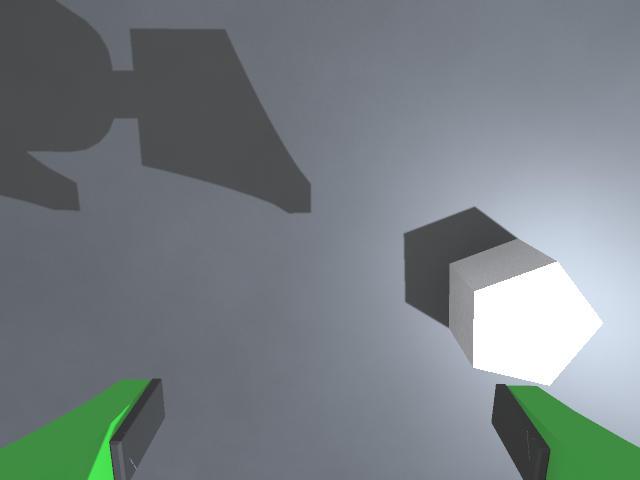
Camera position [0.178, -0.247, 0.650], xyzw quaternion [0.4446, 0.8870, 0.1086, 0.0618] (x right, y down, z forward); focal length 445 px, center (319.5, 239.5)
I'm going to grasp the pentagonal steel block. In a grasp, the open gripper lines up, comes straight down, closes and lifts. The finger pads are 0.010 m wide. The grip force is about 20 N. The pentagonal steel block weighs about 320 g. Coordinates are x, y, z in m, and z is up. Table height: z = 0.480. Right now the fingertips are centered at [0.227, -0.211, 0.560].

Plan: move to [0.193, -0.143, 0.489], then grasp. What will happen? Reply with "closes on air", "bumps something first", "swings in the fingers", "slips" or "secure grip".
secure grip

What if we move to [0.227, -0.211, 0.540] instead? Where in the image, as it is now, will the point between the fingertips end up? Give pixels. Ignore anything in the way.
[327, 355]
